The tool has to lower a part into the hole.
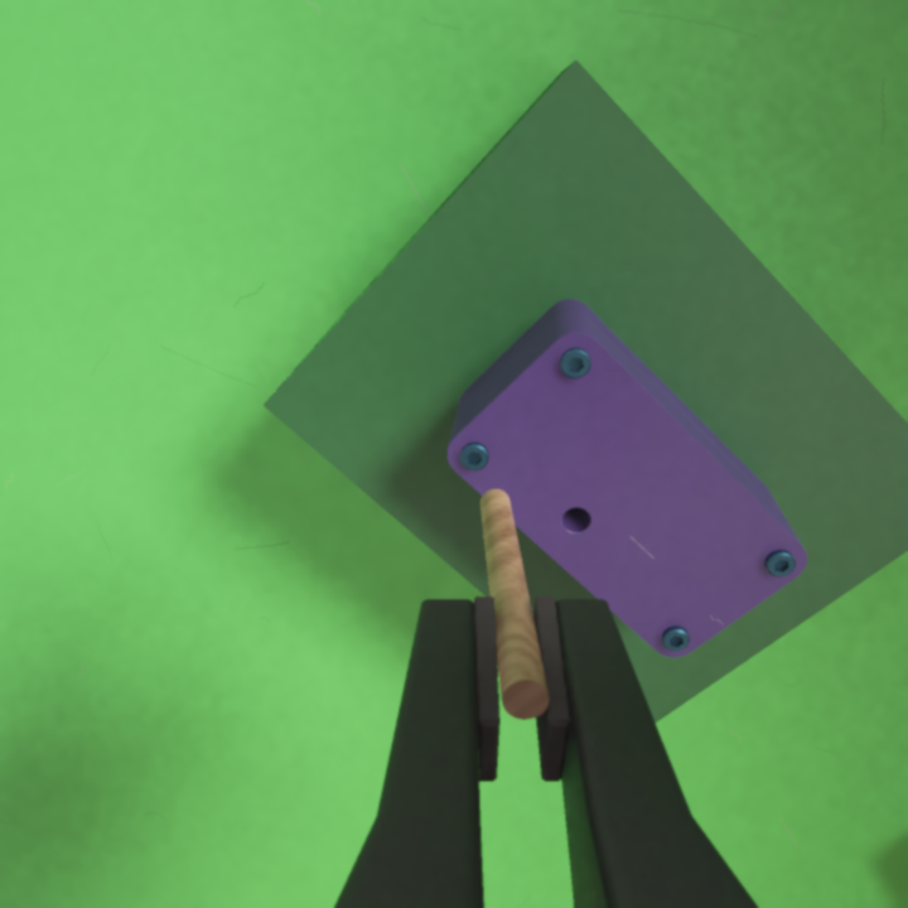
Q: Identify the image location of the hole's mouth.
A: (576, 520)

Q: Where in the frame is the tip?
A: (495, 502)

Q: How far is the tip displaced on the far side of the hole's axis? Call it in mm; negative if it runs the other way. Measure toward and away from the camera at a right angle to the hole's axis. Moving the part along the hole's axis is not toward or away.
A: -20

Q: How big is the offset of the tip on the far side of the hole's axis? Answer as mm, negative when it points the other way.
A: -20

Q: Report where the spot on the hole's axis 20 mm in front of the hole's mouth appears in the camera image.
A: (581, 572)

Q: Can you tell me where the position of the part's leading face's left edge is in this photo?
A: (480, 503)

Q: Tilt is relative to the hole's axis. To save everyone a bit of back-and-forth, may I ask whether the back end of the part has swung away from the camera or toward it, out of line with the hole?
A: Toward

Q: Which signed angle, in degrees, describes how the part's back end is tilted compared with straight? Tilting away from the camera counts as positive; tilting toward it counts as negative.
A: -4°

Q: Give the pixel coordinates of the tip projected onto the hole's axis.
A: (585, 607)

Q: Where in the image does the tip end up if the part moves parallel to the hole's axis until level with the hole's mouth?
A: (501, 430)

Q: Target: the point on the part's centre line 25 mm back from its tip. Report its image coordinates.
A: (506, 575)

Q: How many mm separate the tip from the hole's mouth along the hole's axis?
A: 31 mm

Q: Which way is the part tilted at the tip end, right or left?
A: Left

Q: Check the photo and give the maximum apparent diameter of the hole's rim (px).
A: 29

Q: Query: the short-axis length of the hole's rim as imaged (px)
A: 25

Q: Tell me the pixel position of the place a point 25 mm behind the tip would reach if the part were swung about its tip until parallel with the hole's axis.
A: (487, 587)

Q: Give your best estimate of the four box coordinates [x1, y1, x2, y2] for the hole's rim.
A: [562, 508, 590, 532]

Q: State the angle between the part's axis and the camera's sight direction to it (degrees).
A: 23

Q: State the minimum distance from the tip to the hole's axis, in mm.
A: 25
